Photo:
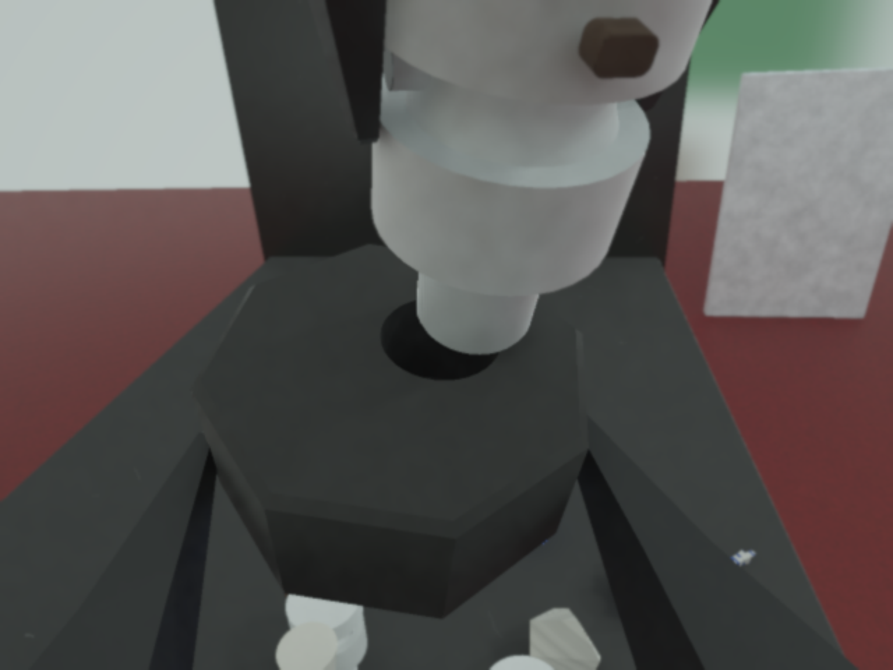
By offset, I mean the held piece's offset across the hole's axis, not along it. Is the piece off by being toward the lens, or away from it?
Away from the lens, 3.6 mm.
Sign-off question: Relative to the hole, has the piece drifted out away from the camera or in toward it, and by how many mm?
Out away from the camera, 3.6 mm
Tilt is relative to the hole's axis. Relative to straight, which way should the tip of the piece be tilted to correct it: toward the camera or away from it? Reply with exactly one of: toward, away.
toward
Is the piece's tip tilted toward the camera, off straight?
No.
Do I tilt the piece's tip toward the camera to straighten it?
Yes.
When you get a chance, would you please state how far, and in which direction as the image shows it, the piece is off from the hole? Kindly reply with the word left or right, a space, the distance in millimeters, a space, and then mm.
right 5.1 mm
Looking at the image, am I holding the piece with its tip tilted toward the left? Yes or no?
Yes
